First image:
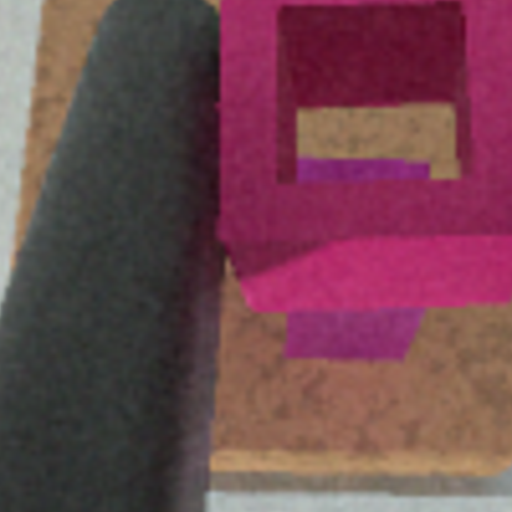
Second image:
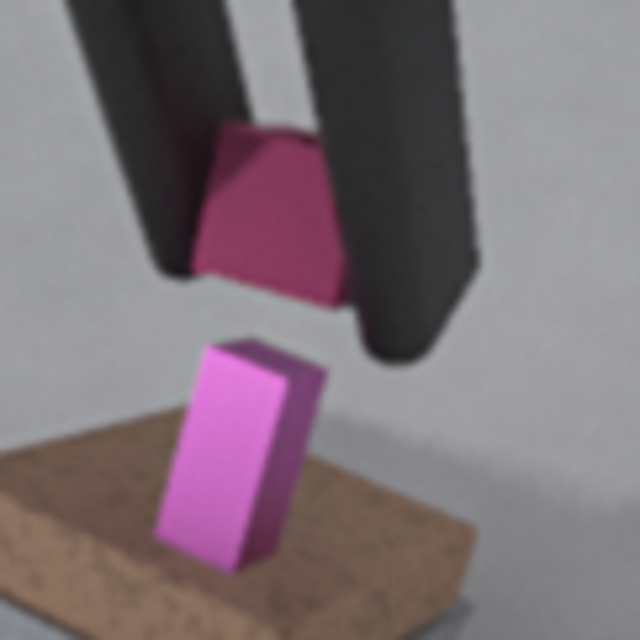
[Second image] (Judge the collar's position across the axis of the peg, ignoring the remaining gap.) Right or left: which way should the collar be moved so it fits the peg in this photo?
left
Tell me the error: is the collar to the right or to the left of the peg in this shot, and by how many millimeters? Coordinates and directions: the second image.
To the right, 1 millimeter
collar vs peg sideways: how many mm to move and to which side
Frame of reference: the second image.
1 mm, left
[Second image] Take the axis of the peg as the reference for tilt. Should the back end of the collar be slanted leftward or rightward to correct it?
It should be slanted rightward.
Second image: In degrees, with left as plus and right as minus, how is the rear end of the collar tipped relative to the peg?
+5°
